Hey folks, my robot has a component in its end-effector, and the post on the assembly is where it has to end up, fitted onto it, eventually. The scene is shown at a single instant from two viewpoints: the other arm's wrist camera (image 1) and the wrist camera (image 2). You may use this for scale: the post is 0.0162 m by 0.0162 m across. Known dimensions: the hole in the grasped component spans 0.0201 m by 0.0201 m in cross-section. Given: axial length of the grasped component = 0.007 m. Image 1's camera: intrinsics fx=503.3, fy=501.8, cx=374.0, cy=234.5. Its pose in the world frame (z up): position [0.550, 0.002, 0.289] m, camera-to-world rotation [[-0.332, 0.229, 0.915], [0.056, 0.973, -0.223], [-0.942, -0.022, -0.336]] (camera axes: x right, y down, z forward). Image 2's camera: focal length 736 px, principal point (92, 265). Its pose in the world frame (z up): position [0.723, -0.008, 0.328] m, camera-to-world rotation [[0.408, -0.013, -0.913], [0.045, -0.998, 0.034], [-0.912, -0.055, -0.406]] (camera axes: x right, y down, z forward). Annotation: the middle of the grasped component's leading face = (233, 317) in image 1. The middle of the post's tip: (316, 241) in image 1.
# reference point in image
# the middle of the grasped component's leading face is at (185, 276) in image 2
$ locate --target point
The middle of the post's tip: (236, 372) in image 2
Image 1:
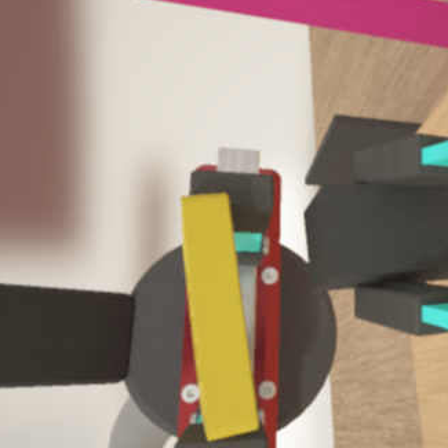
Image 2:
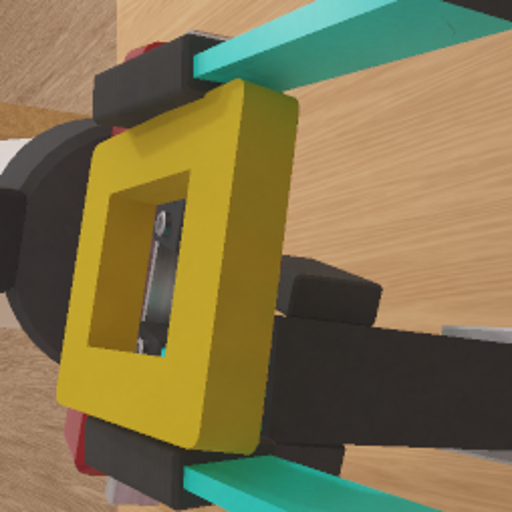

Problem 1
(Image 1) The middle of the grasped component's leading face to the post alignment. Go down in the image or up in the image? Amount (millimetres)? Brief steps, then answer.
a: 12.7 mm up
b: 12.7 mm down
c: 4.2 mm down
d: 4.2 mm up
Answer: Leading end at (233, 317), post at (316, 241)
Gap along the axis ≈ 14.8 mm
Pushed straight on, it lands at (312, 309)
Its miss has a component of 67.3 px down in the image
Scale that way ≈ 5.32 px/mm
Offset = 67.3 / 5.32 = 12.7 mm
Answer: a
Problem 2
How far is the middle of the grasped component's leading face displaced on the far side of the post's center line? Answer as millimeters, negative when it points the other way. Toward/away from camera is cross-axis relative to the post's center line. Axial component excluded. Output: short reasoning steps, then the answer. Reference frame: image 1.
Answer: Image 1: leading end at (233, 317), post at (316, 241)
Image 2: leading end at (185, 276), post at (236, 372)
Let g be the gap along the axis, d the offset away from image 1's camera, and s the offset downward in image 1
s ≈ 12.6 mm
In image 1 it looks 15.8 mm out along the axis: 0.97 g + 0.25 d - 0.02 s = 15.8
In image 2 it looks 6.7 mm out along the axis: 0.82 g - 0.56 d - 0.12 s = 6.7
Solving: g = 14.8 mm, d = 6.9 mm
Answer: 6.9
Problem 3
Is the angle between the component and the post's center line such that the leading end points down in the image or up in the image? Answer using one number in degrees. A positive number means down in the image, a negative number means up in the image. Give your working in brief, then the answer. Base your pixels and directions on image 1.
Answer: Leading end at (233, 317)
10 mm back along its center line: (174, 326)
If it were straight, that would be at (174, 323)
The difference has a component of 3.2 px down in the image
At about 5.73 px/mm, that's 3.2 / 5.73 = 0.6 mm
Its back end leans asin(0.6 / 10) = 3° that way, so its leading end points up in the image
Answer: -3
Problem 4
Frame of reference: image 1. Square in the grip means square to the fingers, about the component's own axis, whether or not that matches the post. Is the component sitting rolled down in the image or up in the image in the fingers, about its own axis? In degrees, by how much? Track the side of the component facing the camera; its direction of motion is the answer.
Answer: Up, 3°
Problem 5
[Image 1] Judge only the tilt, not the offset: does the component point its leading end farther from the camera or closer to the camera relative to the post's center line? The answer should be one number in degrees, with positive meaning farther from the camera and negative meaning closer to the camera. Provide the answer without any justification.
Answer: 0
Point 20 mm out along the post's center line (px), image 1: (200, 247)
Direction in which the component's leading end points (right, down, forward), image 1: [0.92, -0.10, 0.37]
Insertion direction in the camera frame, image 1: [0.93, -0.05, 0.36]
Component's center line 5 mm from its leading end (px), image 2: (149, 268)
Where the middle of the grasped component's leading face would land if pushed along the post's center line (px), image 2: (283, 290)
